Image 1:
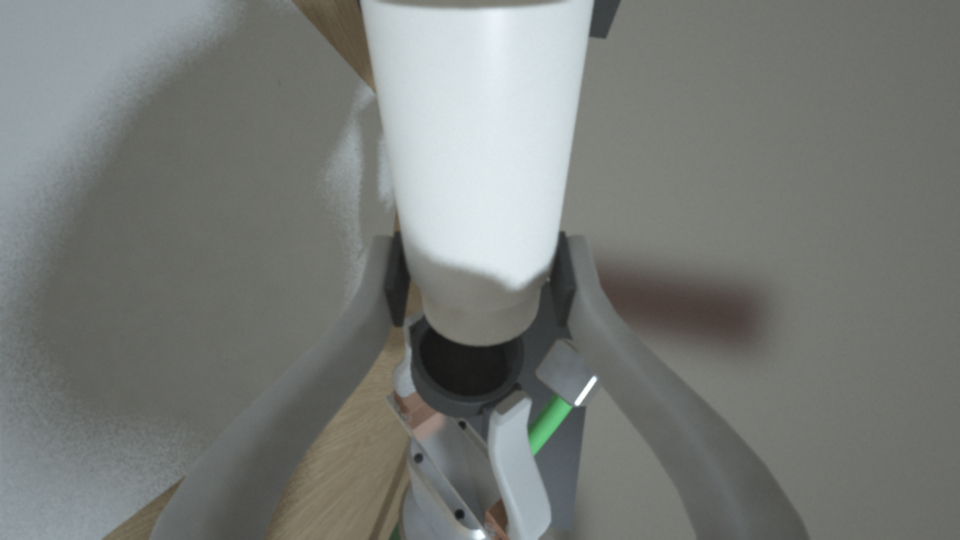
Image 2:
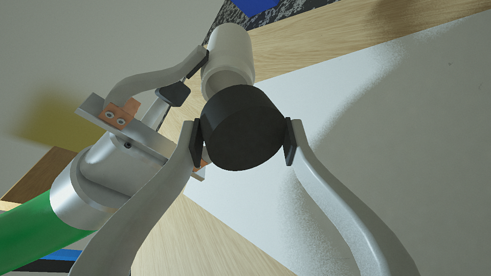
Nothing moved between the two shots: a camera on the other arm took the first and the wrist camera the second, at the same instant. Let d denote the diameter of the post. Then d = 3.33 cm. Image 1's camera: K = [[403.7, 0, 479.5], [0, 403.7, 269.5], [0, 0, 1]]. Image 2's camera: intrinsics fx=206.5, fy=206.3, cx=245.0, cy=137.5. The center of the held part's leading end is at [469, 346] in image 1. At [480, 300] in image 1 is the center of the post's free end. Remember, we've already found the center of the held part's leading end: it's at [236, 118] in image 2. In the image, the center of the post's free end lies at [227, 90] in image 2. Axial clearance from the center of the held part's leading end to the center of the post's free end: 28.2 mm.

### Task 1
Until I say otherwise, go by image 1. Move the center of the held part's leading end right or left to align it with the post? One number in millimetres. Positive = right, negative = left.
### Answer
4

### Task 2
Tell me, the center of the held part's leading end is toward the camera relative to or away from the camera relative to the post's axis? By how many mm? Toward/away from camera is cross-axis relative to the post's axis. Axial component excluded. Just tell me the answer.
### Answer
Away, 5 mm

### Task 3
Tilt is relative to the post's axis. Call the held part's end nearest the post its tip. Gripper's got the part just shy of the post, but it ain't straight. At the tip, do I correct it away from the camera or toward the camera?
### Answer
Away

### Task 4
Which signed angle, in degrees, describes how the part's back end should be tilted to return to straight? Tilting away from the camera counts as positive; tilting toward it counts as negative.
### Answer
-15°
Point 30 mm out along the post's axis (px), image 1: [481, 360]
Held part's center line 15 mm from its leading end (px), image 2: [246, 136]
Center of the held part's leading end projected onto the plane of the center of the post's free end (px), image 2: [237, 90]
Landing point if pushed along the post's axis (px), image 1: [466, 288]

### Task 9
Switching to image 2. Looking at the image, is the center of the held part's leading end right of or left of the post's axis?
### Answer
Right

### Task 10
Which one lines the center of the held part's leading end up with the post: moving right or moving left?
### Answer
Left
